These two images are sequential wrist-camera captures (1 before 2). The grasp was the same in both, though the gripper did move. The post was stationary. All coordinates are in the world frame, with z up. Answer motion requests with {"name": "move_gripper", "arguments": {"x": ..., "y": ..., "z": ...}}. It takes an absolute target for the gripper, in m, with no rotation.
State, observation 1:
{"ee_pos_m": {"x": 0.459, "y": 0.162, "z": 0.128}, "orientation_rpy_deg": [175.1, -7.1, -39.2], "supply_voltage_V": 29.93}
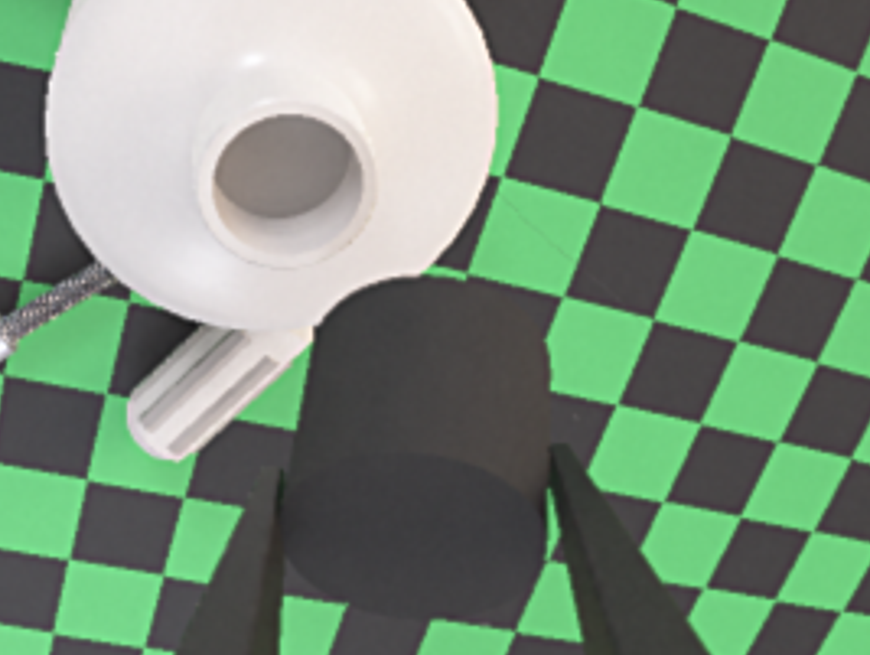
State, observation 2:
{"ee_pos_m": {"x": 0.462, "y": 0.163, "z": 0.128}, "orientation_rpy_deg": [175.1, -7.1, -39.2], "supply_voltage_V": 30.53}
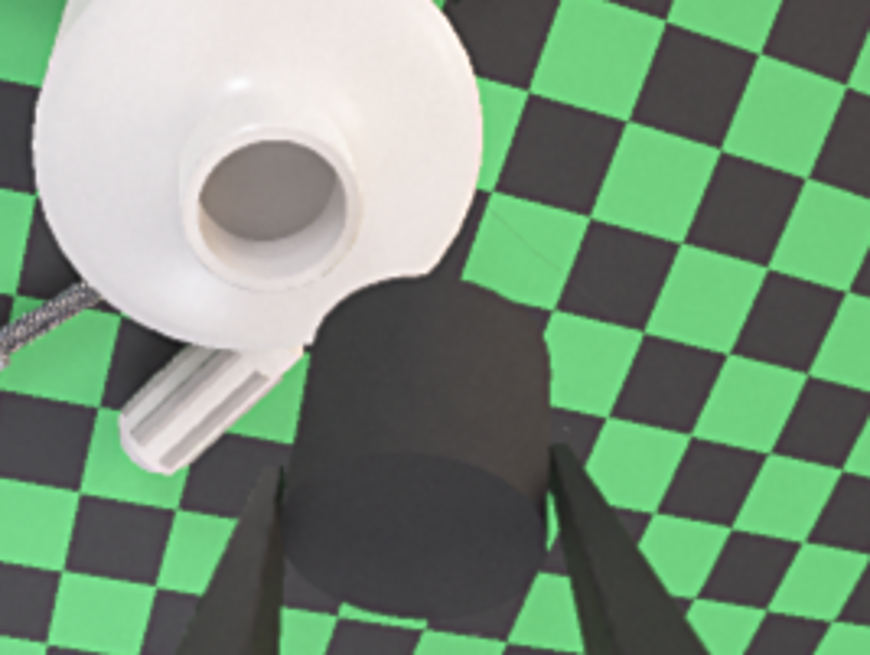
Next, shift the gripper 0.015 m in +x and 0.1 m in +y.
{"name": "move_gripper", "arguments": {"x": 0.477, "y": 0.263, "z": 0.128}}
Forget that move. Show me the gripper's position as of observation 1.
{"x": 0.459, "y": 0.162, "z": 0.128}
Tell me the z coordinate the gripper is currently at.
0.128 m
